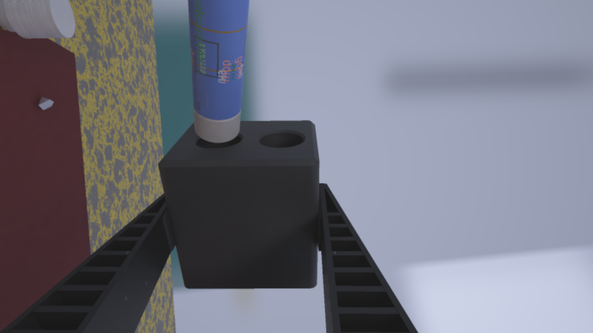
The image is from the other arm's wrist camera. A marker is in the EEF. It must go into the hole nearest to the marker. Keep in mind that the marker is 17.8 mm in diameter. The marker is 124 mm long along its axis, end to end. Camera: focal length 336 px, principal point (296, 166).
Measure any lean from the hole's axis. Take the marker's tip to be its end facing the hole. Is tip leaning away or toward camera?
away
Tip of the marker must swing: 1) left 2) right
2
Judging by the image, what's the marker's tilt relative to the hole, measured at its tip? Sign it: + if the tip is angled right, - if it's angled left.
-6°
